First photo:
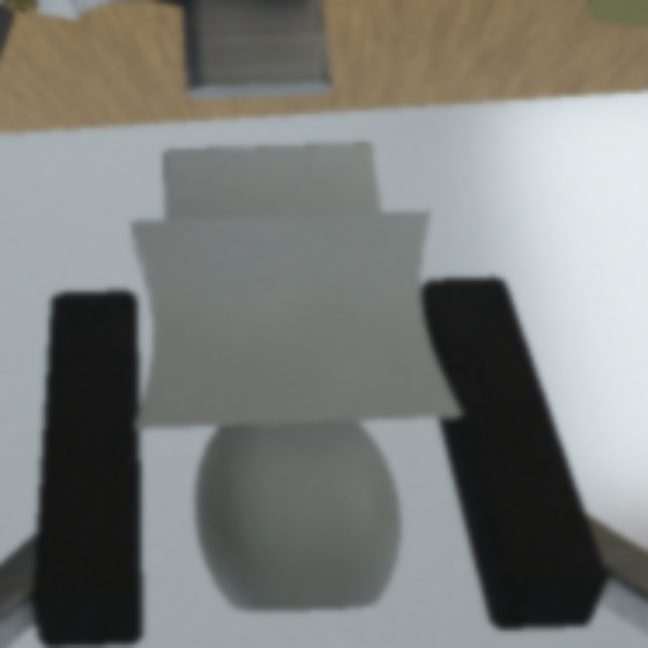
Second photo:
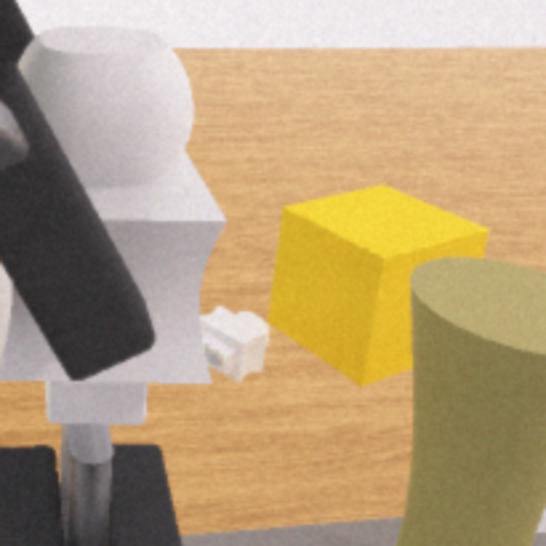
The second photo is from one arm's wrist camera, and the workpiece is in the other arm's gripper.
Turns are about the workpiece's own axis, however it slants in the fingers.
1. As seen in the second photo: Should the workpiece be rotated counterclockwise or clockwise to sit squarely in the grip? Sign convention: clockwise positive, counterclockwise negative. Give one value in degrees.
0
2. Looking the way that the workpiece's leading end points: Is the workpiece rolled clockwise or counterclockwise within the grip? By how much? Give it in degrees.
0°
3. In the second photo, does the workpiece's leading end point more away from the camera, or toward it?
Away
